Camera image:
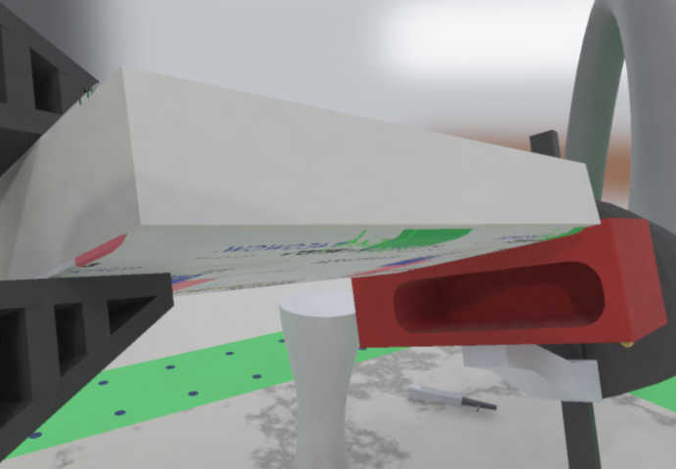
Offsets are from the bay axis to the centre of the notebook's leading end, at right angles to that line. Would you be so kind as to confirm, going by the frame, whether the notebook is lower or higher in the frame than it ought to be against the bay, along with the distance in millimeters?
Higher, 20.4 mm
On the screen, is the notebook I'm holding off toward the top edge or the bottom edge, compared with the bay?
top
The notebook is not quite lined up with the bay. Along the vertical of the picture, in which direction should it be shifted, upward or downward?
Downward
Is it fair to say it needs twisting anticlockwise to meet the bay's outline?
No
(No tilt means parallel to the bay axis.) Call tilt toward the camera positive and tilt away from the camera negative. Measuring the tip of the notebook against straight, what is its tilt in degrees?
+2°
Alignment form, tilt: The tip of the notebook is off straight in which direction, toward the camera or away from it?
The tip is off straight by 2° toward the camera.
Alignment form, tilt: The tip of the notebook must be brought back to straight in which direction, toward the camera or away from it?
The tip must be brought back 2° away from the camera.
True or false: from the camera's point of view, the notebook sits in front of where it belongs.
True
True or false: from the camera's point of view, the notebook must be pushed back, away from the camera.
True
